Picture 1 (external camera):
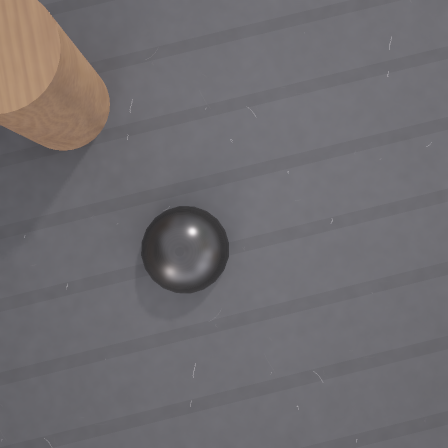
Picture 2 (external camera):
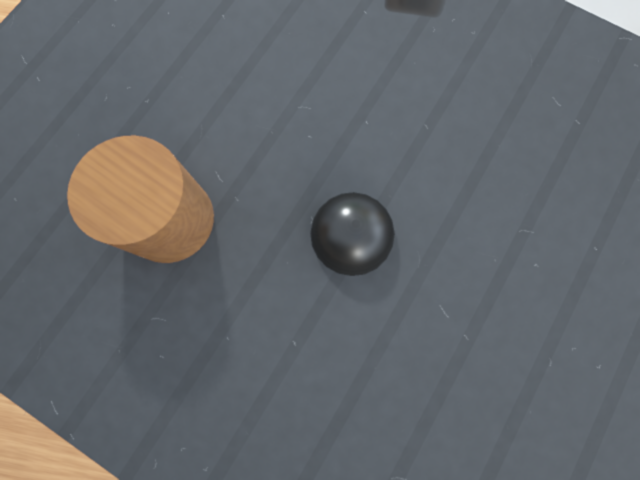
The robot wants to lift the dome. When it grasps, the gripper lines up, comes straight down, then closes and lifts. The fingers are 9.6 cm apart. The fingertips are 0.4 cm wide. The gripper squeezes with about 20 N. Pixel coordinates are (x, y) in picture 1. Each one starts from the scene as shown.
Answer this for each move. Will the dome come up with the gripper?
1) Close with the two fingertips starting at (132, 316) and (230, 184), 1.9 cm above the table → No.
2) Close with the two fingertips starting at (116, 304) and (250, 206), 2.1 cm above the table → No.
